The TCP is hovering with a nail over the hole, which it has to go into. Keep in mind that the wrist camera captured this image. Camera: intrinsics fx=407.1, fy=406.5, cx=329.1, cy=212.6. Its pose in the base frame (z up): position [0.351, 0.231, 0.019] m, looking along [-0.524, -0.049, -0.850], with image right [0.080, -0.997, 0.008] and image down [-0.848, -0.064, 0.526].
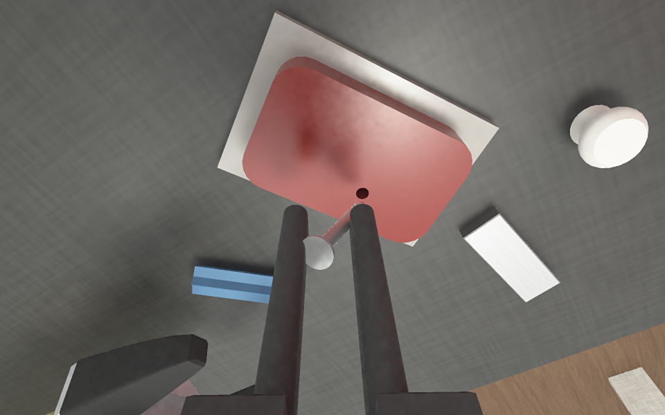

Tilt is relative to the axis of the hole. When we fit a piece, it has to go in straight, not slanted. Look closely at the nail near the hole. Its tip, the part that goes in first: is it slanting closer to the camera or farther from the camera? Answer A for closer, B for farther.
B

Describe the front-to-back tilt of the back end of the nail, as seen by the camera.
Leaning toward the camera

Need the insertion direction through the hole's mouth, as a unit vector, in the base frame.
[0.00, 0.00, -1.00]

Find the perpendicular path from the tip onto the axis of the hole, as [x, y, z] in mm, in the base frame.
[-2.8, -0.3, 0.0]

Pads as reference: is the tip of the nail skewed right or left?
right

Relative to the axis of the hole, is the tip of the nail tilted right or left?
right

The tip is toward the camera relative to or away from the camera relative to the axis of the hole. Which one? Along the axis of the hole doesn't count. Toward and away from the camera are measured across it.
toward

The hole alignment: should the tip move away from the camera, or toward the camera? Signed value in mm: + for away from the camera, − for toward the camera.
3

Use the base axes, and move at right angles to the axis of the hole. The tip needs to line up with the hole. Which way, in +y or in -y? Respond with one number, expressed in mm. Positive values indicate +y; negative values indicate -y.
0

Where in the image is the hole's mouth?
x=362, y=193

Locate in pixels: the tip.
x=364, y=202

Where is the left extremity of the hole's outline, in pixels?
x=355, y=194

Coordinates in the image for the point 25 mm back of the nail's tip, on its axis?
x=344, y=223

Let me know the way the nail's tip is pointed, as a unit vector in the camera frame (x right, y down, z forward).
[0.38, -0.35, 0.86]

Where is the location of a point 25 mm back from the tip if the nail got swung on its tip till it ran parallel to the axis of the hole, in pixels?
x=370, y=235

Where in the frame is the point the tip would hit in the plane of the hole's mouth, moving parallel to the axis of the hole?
x=362, y=188
